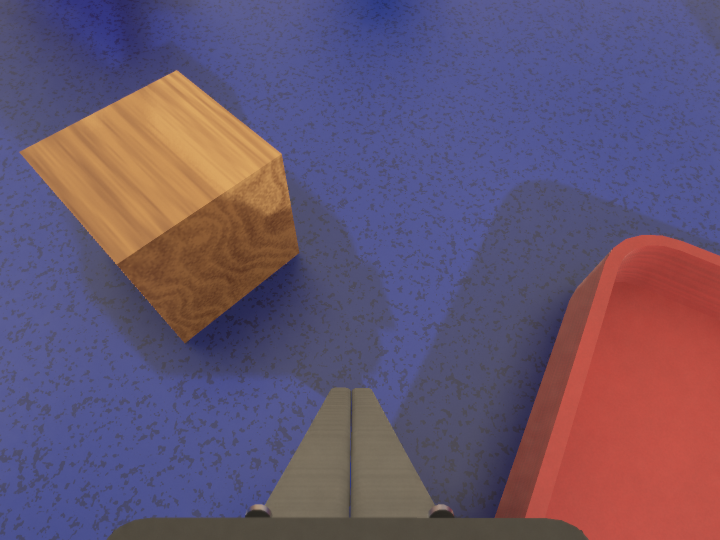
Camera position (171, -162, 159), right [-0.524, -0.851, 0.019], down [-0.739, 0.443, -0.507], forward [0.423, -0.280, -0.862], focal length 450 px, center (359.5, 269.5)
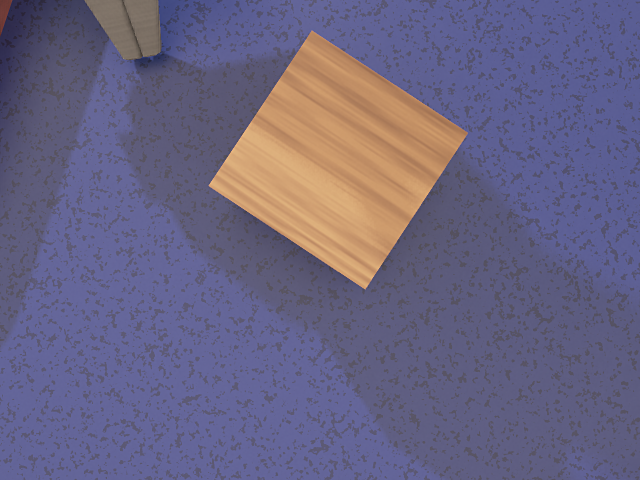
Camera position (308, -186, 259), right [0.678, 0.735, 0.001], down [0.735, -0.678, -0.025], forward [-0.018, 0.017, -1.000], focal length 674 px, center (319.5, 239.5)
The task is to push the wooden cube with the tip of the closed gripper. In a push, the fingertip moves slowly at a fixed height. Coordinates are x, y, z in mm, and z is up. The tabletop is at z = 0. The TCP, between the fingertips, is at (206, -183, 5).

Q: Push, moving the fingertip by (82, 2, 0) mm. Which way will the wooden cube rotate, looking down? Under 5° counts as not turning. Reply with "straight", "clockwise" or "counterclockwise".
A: counterclockwise

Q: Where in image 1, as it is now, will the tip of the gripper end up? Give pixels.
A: (244, 230)

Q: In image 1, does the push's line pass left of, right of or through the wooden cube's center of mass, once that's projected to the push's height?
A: Right of it
